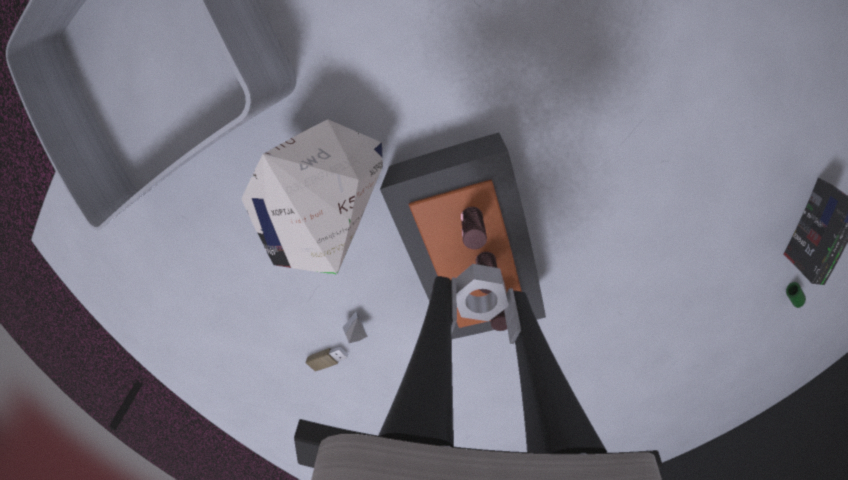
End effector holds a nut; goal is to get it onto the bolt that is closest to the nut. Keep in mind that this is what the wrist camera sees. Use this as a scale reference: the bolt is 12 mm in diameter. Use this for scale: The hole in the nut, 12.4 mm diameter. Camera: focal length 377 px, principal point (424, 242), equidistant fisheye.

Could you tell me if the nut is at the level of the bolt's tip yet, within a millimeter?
No
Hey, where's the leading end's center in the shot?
(479, 284)
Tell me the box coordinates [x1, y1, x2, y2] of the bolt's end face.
[462, 229, 486, 249]
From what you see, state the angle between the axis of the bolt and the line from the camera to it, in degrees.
31.8 deg
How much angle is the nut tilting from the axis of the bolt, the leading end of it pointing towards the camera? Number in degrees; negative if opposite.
0.0
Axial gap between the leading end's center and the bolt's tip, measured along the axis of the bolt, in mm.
34.6 mm
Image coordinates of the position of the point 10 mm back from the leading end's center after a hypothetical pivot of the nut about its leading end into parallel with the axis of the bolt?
(481, 301)
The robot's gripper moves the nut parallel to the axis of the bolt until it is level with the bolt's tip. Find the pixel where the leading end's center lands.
(474, 239)
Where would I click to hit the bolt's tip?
(474, 239)
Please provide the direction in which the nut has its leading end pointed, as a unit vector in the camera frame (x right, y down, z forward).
[0.05, -0.53, 0.85]
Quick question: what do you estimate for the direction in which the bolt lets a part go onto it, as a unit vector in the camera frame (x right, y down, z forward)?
[0.05, -0.53, 0.85]
